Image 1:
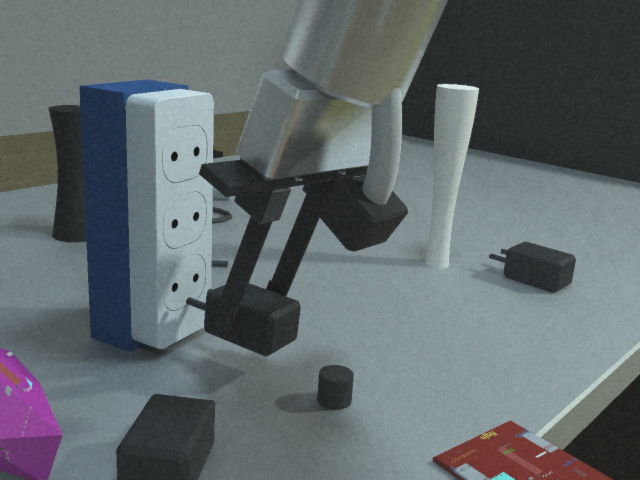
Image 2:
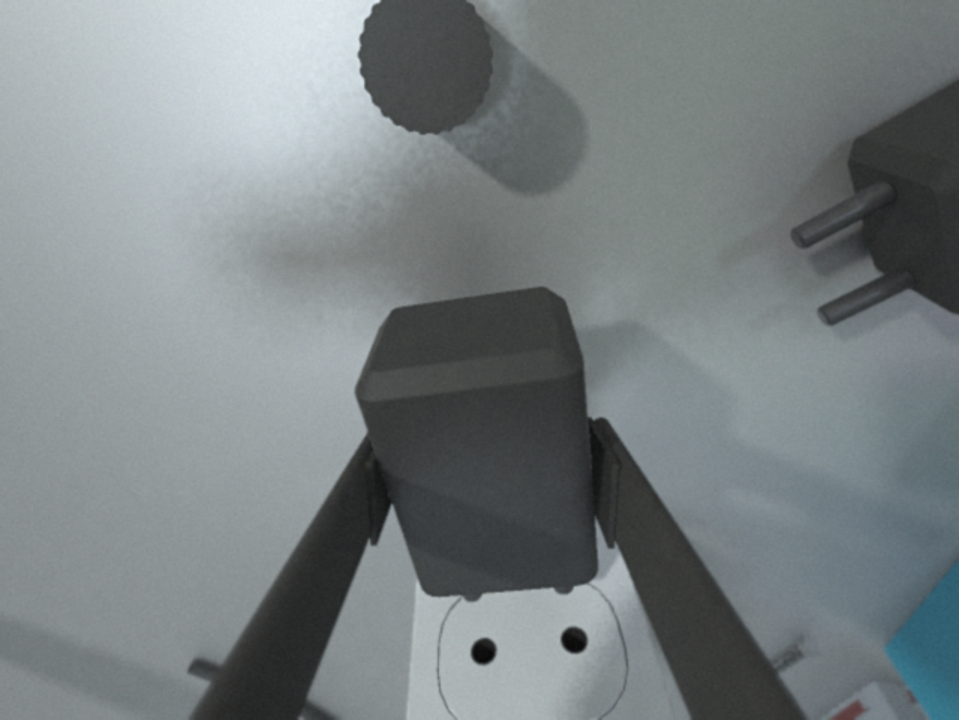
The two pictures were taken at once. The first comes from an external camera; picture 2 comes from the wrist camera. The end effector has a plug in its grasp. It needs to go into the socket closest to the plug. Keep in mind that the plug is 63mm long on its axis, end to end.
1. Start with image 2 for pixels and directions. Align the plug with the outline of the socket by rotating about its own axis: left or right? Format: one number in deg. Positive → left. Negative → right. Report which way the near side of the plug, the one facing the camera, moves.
-2
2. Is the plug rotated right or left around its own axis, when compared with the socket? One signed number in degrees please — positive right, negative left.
-2
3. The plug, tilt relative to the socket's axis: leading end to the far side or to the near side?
Near side
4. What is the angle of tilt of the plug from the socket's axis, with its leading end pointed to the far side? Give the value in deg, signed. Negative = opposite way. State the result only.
-3
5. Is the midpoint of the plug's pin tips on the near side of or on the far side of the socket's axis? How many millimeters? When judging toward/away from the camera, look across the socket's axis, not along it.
Far side, 6 mm
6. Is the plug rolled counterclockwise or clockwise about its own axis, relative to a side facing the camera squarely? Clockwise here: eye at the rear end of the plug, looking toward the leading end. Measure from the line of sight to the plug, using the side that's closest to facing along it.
Clockwise
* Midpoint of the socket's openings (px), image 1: (185, 282)
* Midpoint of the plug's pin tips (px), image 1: (198, 296)
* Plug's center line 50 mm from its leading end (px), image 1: (267, 322)
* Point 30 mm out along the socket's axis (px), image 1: (226, 294)
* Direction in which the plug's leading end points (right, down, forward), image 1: [-0.85, -0.27, 0.46]
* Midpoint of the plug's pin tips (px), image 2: (517, 590)
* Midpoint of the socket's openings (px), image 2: (528, 645)
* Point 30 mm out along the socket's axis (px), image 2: (507, 556)
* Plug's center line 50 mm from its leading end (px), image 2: (479, 394)
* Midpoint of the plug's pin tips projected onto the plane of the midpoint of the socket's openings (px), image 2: (524, 616)
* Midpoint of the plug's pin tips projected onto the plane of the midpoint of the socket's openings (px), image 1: (185, 292)
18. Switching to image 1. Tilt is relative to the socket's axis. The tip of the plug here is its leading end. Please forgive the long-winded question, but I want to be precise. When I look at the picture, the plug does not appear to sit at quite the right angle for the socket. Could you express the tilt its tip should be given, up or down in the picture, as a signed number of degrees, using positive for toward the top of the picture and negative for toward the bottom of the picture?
-3°
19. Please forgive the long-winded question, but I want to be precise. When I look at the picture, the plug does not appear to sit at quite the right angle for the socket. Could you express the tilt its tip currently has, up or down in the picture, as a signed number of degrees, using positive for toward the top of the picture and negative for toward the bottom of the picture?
+3°
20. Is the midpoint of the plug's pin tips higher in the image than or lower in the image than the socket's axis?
Lower
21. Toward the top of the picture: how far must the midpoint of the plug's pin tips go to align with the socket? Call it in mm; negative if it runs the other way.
5
